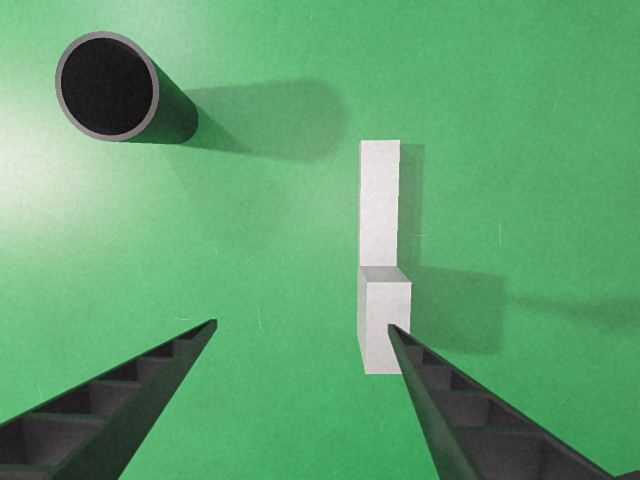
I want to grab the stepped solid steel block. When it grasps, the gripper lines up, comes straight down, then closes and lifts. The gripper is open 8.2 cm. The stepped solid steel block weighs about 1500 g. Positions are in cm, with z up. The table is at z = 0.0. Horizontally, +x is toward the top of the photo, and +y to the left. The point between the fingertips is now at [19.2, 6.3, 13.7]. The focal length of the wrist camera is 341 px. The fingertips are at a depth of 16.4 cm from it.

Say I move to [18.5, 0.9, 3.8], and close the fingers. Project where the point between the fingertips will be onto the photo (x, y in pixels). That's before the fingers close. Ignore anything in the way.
[381, 284]

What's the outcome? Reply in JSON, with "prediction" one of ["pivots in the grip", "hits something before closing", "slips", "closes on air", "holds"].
{"prediction": "holds"}

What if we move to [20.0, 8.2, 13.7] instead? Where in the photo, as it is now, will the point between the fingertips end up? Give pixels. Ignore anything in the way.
[263, 309]

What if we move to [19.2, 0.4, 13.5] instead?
[425, 324]

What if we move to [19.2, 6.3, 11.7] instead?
[304, 311]

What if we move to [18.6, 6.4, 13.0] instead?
[301, 331]
